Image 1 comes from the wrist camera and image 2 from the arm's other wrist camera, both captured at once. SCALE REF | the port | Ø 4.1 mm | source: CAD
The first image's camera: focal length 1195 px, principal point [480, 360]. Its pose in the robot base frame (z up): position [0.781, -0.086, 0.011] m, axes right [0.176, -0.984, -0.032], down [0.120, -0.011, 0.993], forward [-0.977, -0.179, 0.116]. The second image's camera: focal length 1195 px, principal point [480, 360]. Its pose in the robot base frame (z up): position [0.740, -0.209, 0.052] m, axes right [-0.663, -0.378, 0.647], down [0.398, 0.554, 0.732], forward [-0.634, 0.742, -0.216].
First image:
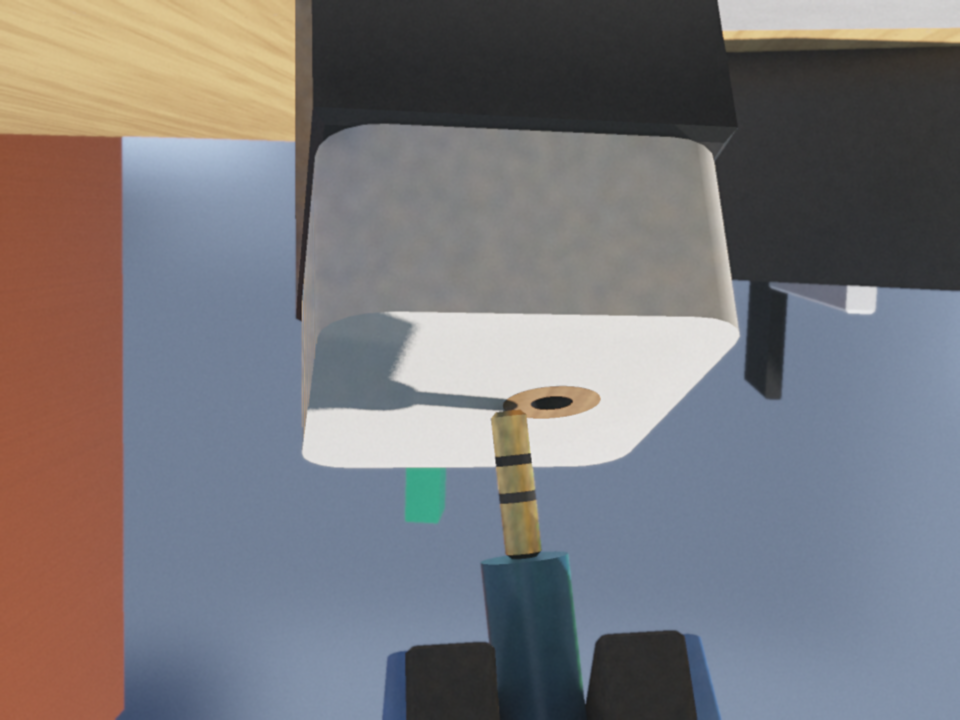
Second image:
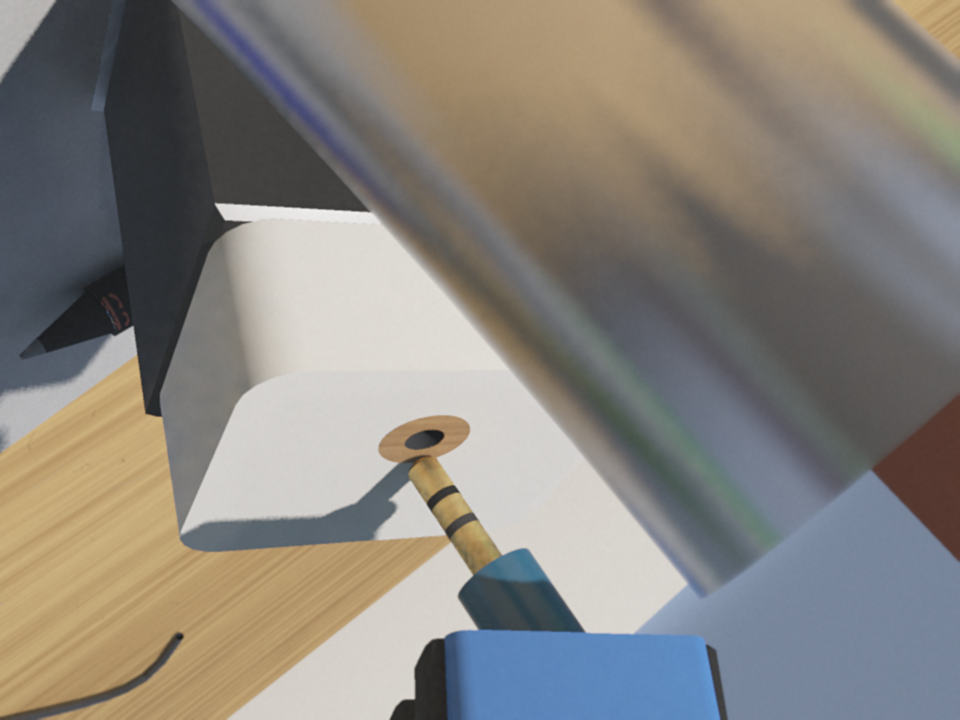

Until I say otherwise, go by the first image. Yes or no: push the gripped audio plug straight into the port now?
No. Tilt the gripped audio plug's back end 17.6° to the near side, pivoting on its tip. Move the gripped audio plug 4.2 mm right. Then slide it straight in.
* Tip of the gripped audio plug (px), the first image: [508, 410]
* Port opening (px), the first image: [551, 402]
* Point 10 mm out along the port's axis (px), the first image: [560, 504]
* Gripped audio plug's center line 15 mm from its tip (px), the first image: [525, 568]
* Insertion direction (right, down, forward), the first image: [-0.06, -0.93, 0.36]
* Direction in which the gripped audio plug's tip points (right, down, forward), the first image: [-0.11, -0.99, 0.07]
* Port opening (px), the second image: [424, 439]
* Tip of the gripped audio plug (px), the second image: [420, 464]
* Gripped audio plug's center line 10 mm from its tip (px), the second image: [472, 541]
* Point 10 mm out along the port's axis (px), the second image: [448, 530]
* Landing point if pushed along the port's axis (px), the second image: [418, 459]
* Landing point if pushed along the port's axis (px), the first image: [507, 405]
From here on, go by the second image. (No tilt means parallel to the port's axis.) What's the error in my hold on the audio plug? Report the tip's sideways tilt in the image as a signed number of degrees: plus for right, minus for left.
-17.5°
